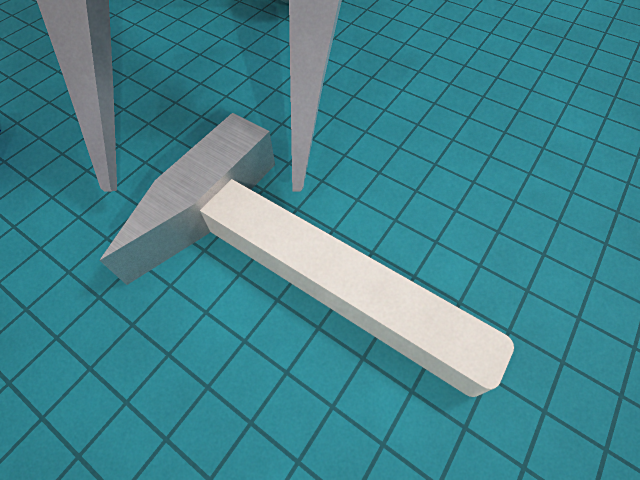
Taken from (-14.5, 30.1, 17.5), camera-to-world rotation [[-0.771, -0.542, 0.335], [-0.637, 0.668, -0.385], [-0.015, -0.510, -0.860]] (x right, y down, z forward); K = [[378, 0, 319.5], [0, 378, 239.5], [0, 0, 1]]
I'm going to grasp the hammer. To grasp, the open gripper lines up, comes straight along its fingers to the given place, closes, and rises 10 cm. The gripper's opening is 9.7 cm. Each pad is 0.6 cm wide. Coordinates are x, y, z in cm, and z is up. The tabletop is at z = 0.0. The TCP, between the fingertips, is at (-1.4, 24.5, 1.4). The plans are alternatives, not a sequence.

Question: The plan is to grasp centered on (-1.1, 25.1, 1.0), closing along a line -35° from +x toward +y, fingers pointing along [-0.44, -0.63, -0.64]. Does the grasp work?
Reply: Yes.

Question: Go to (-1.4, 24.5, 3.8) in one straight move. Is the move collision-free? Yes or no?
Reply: Yes

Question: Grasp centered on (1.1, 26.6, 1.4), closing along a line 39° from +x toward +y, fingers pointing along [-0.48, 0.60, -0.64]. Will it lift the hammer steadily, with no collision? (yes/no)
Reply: no
